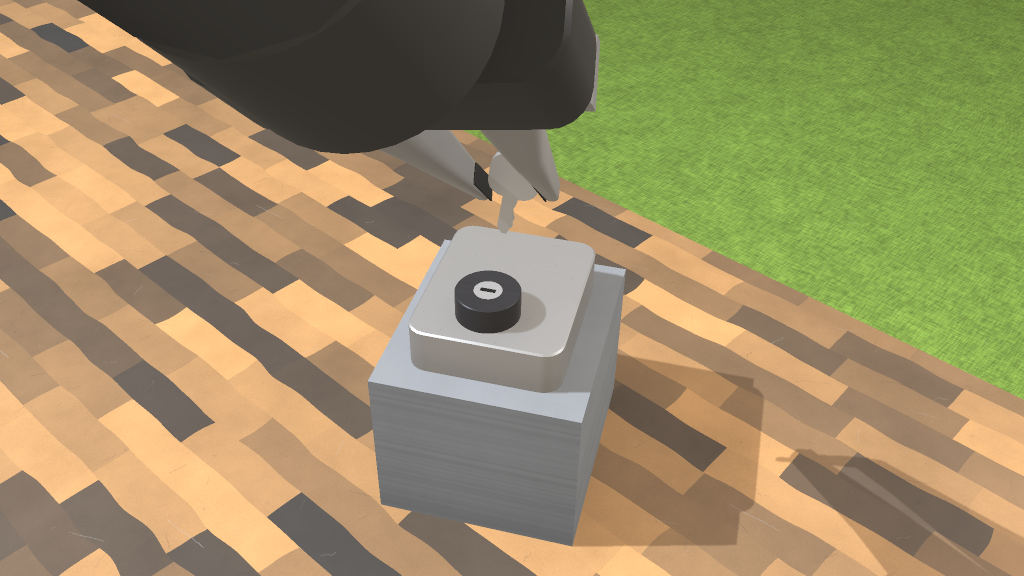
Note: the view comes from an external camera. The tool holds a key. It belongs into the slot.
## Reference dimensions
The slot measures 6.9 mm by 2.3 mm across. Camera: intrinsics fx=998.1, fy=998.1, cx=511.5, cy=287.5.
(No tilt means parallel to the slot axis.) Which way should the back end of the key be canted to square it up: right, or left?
It should be canted left.
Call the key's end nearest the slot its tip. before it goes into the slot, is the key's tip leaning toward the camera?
no
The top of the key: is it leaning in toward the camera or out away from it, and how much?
In toward the camera, 5 degrees
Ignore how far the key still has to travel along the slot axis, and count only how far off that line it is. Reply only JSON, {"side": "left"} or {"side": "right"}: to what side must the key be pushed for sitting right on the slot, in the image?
{"side": "left"}
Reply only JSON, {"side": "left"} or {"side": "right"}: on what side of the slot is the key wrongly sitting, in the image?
{"side": "right"}
